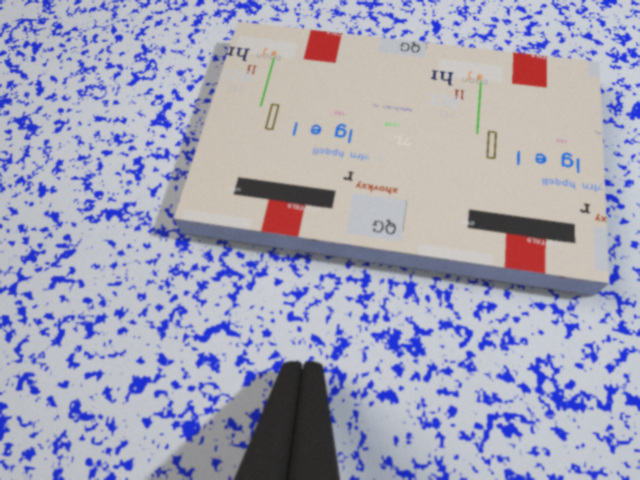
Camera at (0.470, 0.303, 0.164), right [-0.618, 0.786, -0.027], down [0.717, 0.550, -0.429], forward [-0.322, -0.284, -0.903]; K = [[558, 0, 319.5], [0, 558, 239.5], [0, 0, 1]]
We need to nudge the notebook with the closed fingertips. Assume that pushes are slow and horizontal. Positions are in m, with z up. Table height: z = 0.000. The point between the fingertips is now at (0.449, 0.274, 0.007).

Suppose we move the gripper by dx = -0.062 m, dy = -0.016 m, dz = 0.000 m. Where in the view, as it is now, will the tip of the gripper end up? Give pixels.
(384, 185)

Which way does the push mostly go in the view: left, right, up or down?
up

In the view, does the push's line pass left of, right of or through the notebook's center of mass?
Through it

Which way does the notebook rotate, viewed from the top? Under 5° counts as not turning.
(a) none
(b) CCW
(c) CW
a
